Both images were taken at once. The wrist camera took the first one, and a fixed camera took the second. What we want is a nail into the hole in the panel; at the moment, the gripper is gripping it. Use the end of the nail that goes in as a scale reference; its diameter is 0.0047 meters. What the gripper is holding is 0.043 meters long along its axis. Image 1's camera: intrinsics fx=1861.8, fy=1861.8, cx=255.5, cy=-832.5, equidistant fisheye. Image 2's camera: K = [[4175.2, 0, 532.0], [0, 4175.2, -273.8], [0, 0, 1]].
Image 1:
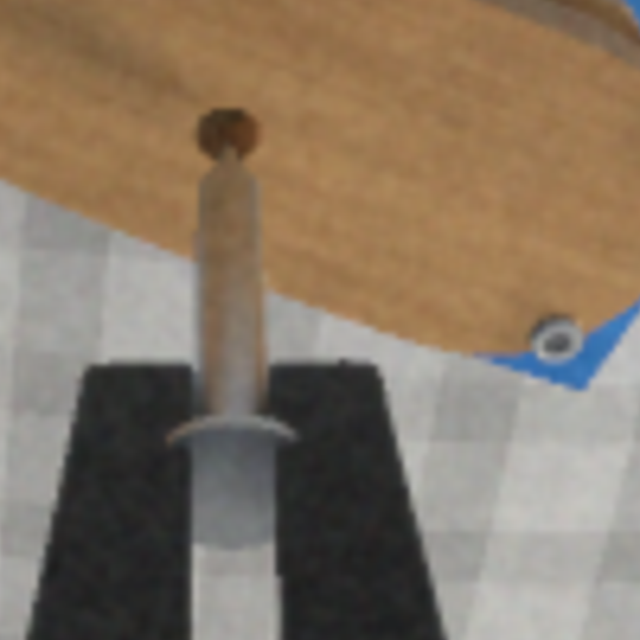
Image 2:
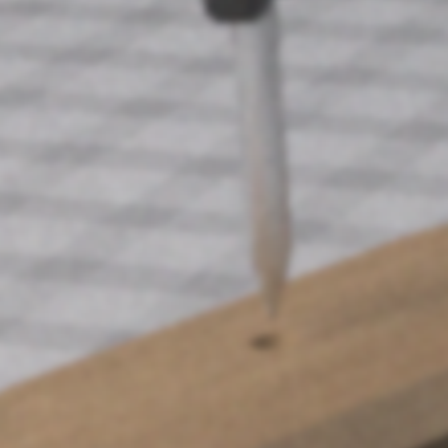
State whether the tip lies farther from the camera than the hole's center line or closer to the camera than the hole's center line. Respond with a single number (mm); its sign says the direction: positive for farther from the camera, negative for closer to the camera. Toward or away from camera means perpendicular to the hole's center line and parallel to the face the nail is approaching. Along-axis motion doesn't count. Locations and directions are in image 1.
-0.2

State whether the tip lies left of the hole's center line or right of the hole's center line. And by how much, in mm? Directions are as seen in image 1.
0.0 mm
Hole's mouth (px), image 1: (227, 134)
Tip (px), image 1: (228, 148)
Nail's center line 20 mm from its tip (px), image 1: (230, 285)
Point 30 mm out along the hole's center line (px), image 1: (230, 347)
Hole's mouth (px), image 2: (273, 342)
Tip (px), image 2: (273, 318)
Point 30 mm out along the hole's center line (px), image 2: (256, 56)
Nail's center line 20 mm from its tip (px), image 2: (261, 128)
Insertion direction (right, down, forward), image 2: [0.04, 0.98, 0.21]
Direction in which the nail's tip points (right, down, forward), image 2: [0.04, 0.98, 0.21]
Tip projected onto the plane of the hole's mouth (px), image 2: (274, 342)
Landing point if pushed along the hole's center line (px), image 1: (228, 133)

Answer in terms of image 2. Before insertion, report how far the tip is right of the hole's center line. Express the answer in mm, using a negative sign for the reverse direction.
0.2
